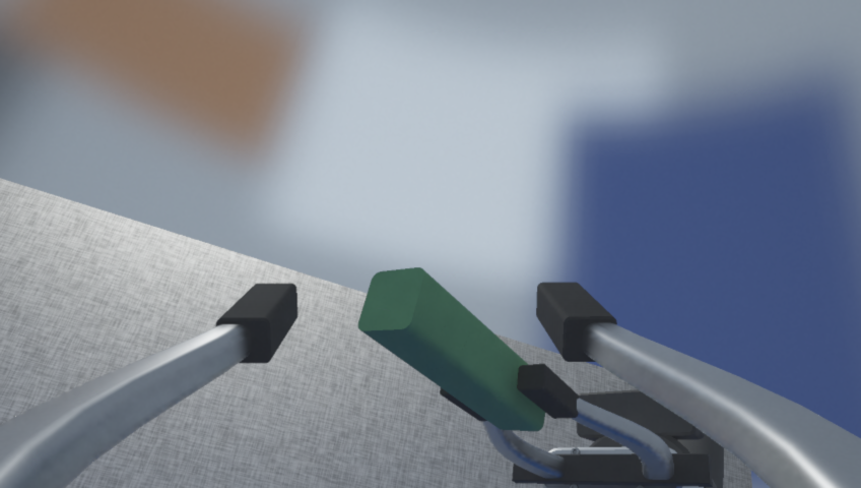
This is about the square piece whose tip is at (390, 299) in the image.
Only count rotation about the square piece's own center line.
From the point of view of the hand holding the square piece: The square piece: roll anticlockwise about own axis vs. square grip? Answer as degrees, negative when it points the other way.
5
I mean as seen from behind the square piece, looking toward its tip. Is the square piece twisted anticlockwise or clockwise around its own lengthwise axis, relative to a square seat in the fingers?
Anticlockwise
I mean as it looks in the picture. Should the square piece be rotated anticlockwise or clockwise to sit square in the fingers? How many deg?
Anticlockwise, 5°
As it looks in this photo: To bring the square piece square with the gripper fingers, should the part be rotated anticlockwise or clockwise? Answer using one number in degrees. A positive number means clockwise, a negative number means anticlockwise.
-5
